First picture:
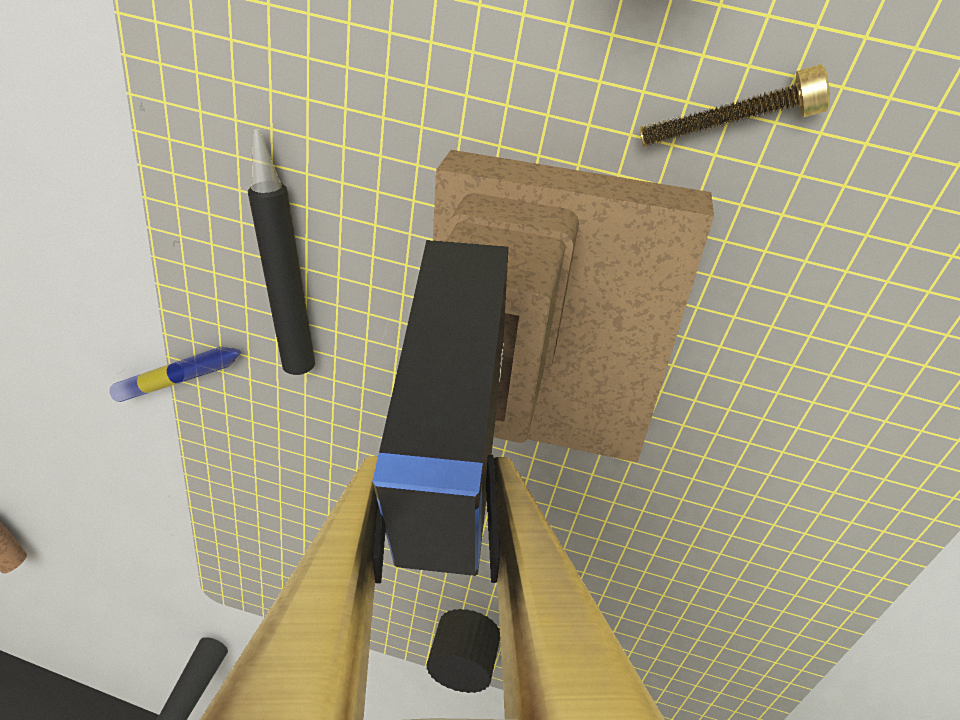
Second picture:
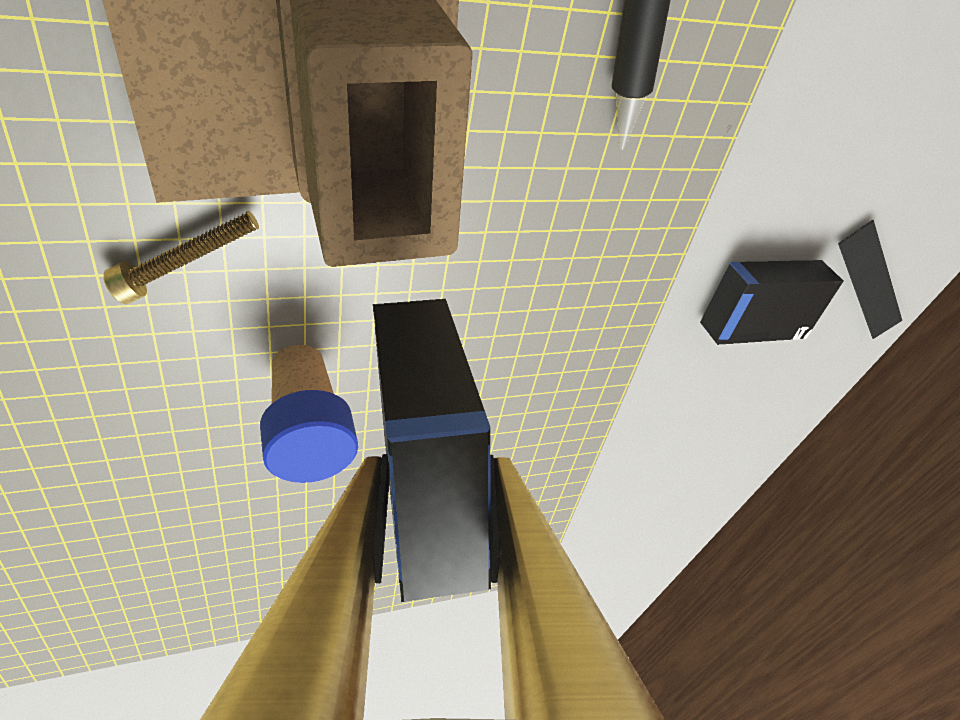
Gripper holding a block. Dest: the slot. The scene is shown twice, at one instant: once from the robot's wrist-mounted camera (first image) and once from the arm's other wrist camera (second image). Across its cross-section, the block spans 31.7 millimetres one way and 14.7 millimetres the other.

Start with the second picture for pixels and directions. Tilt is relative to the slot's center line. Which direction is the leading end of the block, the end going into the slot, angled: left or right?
right

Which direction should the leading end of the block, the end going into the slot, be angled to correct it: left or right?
left

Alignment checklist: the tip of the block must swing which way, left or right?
left

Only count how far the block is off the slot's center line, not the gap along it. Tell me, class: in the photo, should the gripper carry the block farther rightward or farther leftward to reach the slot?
It should carry it farther rightward.

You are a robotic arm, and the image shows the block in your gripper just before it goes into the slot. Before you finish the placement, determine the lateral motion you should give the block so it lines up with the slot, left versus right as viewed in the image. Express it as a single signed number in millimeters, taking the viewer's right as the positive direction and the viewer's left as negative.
+10.0 mm

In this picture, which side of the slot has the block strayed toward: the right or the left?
It has strayed toward the left.

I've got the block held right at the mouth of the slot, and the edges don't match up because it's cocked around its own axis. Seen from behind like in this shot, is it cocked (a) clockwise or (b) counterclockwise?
b

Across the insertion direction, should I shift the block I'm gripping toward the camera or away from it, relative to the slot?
I should shift it toward the camera.

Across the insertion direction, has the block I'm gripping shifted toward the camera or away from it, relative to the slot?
It has shifted away from the camera.

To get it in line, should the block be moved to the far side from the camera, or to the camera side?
To the camera side, 32.5 mm.

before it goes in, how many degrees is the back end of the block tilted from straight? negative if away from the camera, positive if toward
+18°

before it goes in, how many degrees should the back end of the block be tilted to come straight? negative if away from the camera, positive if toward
-18°
